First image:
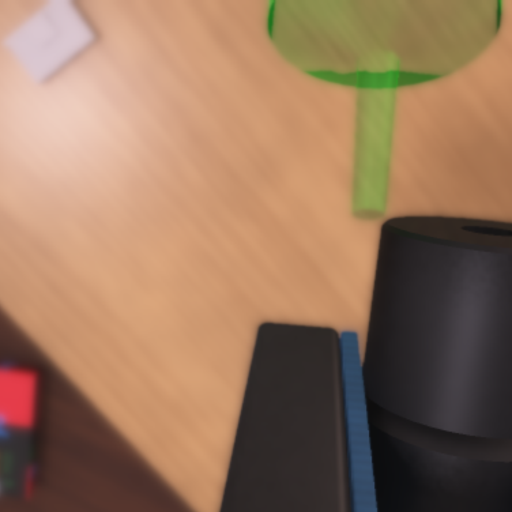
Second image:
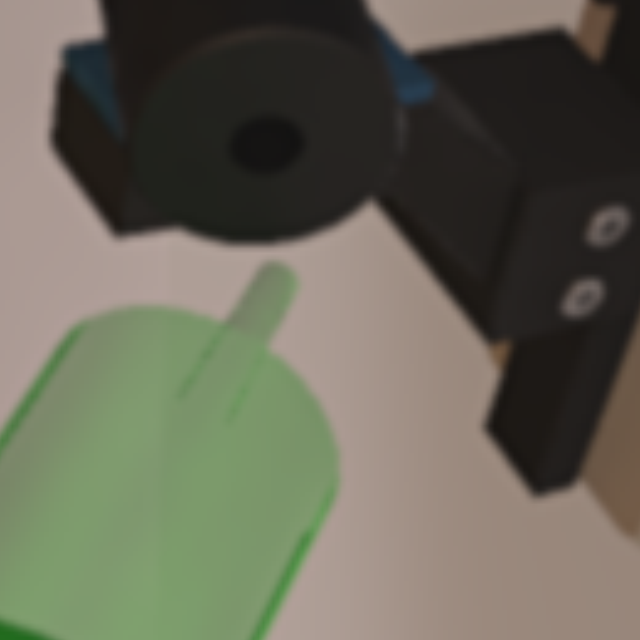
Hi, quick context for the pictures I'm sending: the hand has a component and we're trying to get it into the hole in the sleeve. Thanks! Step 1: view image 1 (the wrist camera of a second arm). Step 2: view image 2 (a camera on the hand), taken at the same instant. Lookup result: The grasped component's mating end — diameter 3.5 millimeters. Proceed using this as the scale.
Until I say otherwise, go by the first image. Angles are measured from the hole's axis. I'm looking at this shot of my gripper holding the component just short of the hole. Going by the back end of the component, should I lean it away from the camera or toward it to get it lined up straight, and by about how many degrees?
Toward the camera, 28°
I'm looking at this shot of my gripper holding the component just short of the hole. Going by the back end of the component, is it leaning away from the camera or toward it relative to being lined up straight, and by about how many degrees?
Away from the camera, 28°
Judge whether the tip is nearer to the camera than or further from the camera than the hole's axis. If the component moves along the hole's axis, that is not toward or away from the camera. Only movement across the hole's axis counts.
nearer
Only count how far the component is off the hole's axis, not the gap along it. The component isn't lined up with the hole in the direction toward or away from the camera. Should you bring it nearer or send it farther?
Farther
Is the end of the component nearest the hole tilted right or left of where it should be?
right
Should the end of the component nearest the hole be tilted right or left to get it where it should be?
left
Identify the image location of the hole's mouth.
x=490, y=231
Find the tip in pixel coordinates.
x=368, y=215
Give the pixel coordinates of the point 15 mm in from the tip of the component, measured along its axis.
x=378, y=50
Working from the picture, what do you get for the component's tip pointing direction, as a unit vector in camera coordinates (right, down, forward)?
[-0.10, 0.97, -0.20]
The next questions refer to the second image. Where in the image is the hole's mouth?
x=266, y=145
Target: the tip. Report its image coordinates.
x=279, y=278
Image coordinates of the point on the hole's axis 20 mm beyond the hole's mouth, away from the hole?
x=317, y=362
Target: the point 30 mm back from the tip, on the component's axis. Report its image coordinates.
x=110, y=571
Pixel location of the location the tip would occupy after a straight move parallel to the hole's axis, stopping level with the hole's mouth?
x=277, y=269
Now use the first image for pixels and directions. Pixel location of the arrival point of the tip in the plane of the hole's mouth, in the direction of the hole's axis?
x=367, y=225
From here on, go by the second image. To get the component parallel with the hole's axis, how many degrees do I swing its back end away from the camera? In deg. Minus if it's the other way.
10
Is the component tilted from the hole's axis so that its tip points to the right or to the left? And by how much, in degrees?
right, 26 degrees
